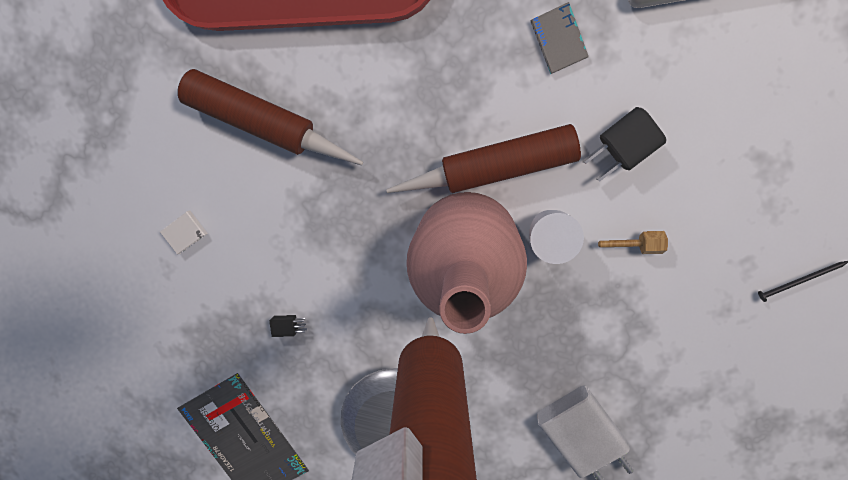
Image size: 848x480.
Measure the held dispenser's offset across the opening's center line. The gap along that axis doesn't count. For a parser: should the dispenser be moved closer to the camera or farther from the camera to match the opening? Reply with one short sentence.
It should be moved closer to the camera.
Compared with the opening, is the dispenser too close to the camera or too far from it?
Too far
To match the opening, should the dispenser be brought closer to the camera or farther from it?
Closer
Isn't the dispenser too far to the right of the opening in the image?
No
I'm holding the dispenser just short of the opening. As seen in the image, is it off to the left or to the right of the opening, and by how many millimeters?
To the left, 13.0 mm
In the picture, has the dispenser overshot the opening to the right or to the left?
It has overshot to the left.
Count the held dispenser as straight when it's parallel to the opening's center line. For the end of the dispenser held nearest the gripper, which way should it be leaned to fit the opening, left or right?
left
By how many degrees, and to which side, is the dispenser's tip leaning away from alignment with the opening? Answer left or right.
4 degrees, left
